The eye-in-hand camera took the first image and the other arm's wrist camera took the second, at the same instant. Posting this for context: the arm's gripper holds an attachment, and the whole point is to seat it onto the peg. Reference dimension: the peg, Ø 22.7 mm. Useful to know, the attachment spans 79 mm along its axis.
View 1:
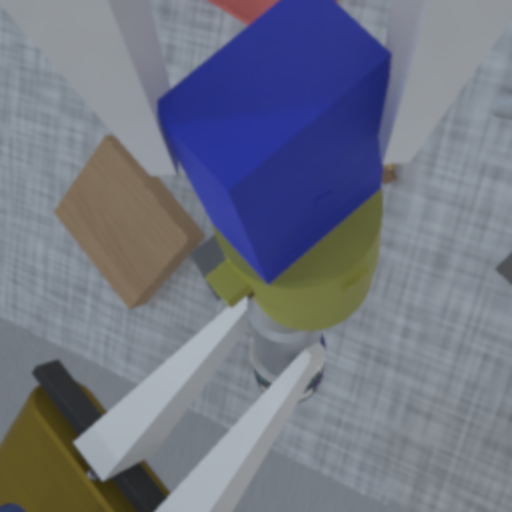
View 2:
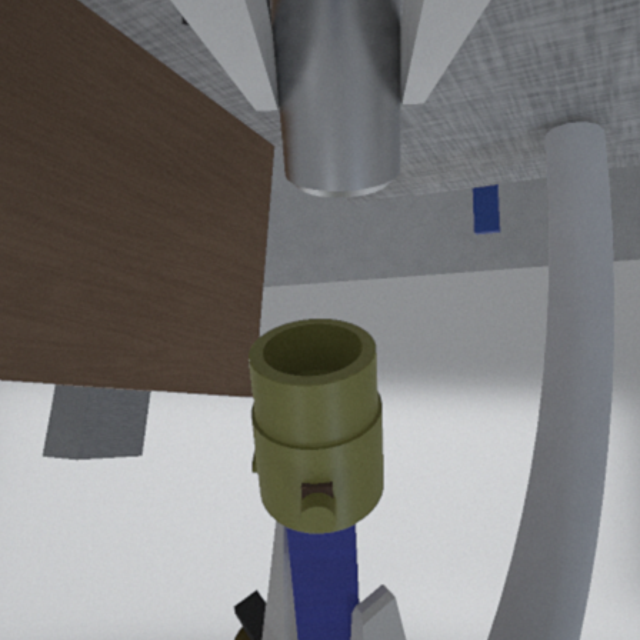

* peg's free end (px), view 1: x=285, y=303
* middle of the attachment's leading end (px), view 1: x=310, y=270
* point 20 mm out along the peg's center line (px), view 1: x=283, y=278
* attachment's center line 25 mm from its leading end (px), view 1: x=301, y=232
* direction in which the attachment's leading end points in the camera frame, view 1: [0.10, 0.23, 0.97]
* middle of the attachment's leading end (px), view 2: x=312, y=347
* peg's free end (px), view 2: x=343, y=179
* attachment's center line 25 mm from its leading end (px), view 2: x=319, y=437
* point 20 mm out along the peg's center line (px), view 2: x=346, y=268
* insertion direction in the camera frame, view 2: [-0.04, -0.91, -0.42]
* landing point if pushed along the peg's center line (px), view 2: x=299, y=179
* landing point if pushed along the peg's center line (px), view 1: x=307, y=322
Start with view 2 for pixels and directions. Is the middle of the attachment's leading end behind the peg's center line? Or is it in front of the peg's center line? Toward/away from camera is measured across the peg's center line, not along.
behind
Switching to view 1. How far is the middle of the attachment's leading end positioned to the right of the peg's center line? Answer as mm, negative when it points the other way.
6
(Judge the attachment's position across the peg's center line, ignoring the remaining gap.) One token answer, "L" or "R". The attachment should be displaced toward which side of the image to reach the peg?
L
